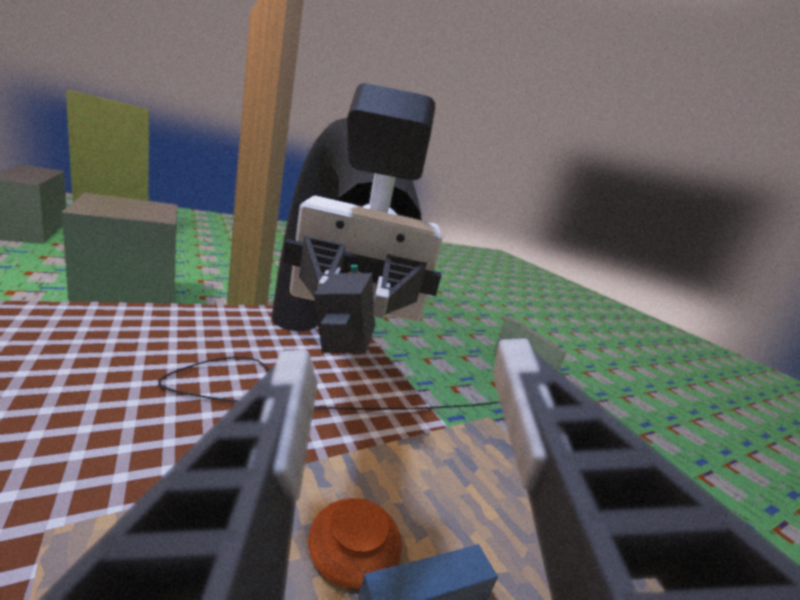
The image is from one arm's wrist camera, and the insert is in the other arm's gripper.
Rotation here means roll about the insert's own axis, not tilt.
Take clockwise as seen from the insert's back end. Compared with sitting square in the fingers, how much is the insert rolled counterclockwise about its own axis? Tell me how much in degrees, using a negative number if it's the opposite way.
-15.1
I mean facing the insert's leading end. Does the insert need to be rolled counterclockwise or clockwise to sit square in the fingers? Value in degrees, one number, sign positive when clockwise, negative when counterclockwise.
15.1
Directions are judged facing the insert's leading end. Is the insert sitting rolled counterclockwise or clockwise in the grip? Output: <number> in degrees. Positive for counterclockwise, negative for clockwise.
15.1
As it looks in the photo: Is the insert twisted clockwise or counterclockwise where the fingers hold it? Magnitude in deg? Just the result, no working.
counterclockwise, 15.1°
